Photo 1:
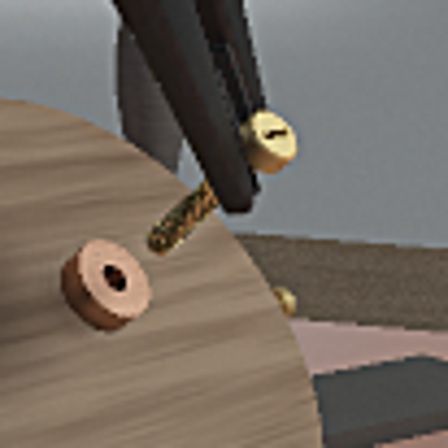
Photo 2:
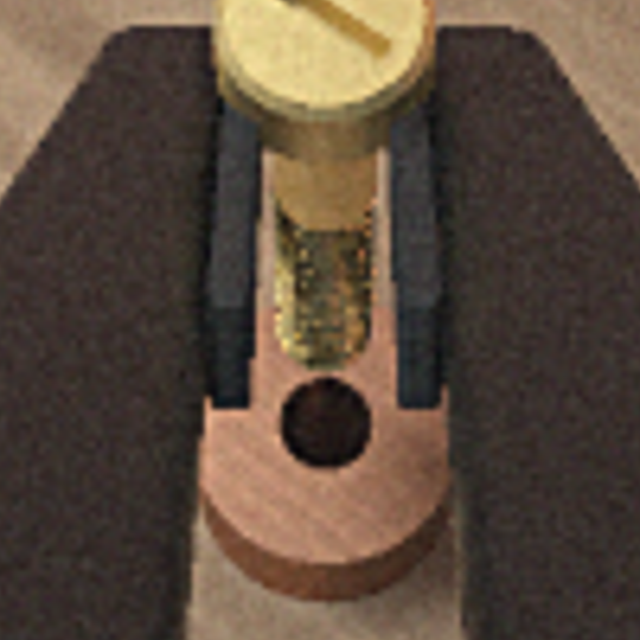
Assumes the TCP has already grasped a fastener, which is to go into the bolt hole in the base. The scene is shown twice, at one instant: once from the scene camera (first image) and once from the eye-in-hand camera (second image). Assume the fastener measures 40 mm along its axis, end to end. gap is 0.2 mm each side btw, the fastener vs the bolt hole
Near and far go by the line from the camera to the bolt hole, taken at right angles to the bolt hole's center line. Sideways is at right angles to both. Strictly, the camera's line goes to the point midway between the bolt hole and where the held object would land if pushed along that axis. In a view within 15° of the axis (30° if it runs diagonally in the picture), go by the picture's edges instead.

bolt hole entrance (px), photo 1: (114, 278)
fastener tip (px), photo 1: (156, 244)
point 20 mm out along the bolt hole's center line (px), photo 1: (174, 228)
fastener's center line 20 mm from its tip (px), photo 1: (214, 190)
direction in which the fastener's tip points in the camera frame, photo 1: [-0.59, 0.52, 0.61]
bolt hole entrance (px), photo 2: (325, 423)
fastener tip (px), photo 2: (325, 328)
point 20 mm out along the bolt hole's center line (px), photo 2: (324, 283)
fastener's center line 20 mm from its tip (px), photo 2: (324, 185)
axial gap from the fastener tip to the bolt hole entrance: 13.8 mm
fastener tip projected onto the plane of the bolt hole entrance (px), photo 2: (325, 422)
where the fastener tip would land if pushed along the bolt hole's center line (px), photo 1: (115, 278)
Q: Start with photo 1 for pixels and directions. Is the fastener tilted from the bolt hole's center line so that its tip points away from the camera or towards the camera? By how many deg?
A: 1° away
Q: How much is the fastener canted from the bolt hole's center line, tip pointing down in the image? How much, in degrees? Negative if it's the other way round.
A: 3
